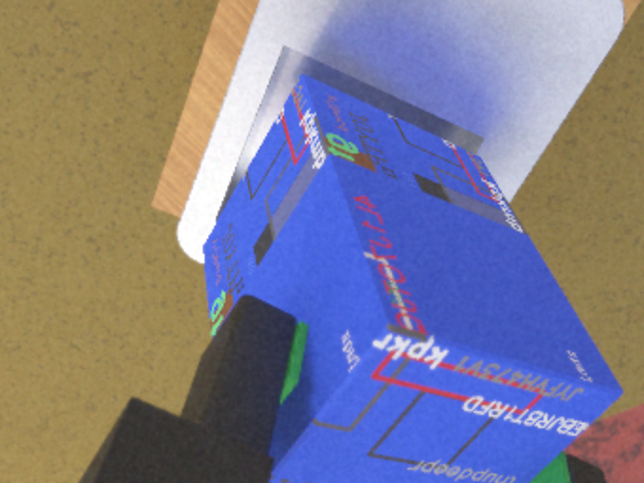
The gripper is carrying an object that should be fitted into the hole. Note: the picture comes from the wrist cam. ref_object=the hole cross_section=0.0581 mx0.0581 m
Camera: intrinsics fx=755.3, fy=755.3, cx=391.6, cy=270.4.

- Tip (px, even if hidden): (342, 199)
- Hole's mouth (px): (343, 181)
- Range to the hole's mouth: 21.5 cm
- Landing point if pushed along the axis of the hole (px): (345, 182)
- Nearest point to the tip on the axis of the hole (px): (340, 198)
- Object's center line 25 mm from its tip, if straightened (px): (332, 250)
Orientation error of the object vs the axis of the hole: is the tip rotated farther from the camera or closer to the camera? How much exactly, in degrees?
3 degrees closer
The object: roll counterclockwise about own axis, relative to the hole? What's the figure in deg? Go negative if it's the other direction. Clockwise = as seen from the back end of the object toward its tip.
-7
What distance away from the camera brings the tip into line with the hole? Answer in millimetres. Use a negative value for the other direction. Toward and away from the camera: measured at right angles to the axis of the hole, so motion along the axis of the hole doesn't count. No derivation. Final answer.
0
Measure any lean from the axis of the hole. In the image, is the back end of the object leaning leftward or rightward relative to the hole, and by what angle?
Rightward, 17°
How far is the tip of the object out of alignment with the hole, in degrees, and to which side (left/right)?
17 degrees, left
